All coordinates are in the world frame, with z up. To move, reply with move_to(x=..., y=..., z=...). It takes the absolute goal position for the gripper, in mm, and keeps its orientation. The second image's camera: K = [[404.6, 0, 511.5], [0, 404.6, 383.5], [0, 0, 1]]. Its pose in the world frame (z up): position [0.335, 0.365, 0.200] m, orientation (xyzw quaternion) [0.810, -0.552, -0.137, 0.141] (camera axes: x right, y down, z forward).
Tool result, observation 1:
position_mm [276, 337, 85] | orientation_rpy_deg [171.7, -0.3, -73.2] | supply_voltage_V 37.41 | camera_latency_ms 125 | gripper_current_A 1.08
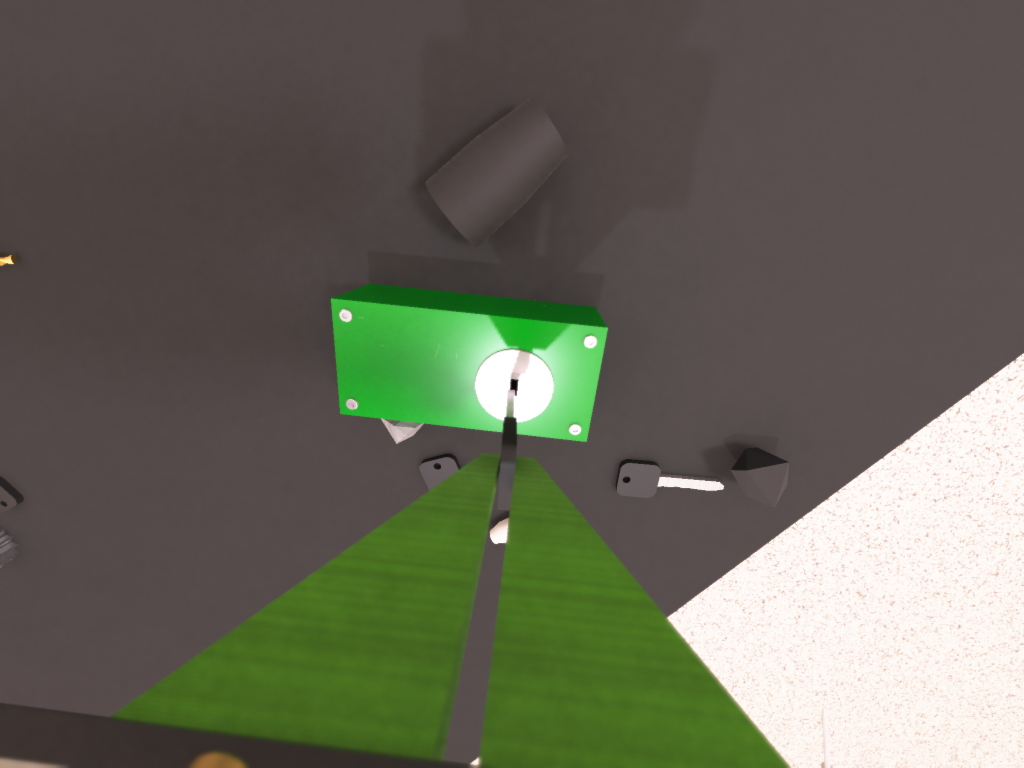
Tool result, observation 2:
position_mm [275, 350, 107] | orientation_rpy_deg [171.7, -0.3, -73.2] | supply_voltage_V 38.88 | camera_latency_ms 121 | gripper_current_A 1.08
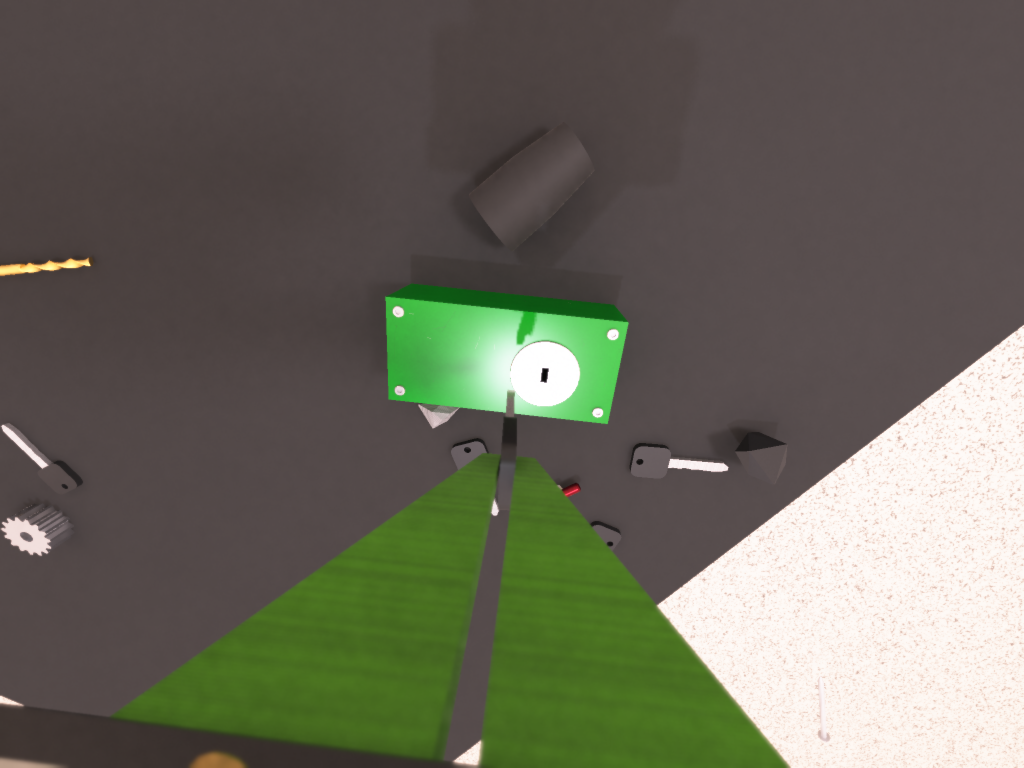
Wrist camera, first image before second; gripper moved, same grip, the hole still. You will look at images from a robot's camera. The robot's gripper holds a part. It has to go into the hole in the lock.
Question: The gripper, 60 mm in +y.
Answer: move_to(x=275, y=410, z=107)
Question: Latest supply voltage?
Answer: 38.88 V
